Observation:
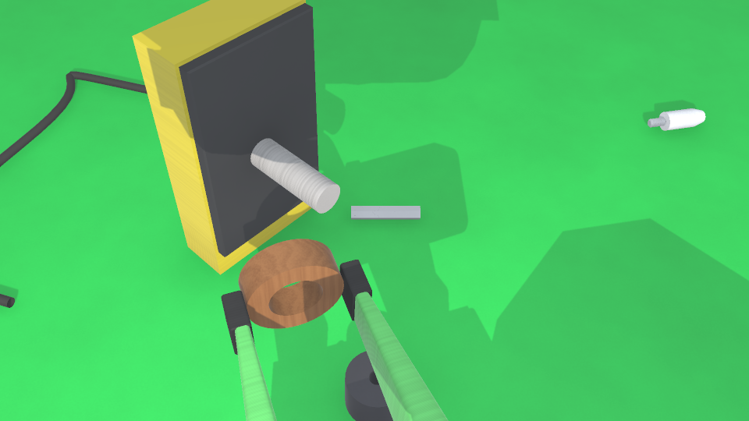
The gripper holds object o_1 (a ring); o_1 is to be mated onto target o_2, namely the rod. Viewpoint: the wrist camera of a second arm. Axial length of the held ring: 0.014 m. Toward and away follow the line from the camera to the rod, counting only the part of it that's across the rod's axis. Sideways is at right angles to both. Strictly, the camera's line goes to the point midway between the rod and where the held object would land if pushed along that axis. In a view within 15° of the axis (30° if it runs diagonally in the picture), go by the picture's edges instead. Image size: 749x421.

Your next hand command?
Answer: Tilt the ring's back end 24° up in the image and 13° away from the camera, pivoting on its leading end. Move the ring 35.4 mm up in the image and 9.3 mm away from the camera. Then slide it straight on.
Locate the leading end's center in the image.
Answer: (286, 271)
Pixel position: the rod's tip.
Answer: (328, 198)
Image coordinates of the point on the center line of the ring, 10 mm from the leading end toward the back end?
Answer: (293, 289)
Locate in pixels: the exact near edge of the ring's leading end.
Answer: (261, 249)
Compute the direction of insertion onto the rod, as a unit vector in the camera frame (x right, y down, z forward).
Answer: [-0.74, -0.51, 0.44]
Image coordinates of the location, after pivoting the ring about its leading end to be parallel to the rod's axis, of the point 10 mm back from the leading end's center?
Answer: (303, 284)
